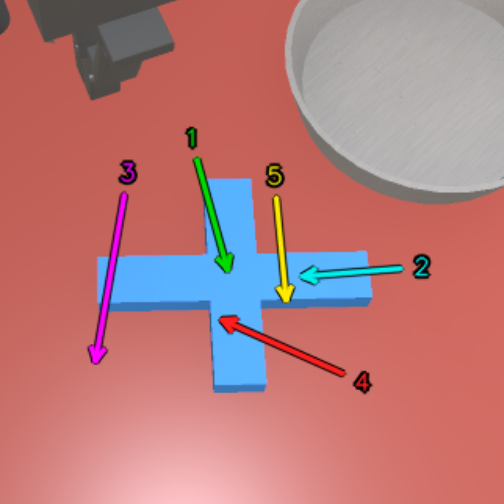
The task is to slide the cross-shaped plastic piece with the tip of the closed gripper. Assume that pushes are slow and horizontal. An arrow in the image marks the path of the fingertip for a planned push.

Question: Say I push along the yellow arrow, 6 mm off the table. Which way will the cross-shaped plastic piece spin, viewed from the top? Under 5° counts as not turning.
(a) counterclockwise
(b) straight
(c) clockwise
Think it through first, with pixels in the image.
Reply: The push goes from (276, 197) to (286, 300).
In the image, it goes mostly down.
The center of mass is at (232, 281).
The push's line passes right of the center of mass.
Pushing down, right of the center of mass, turns it clockwise.
Answer: c
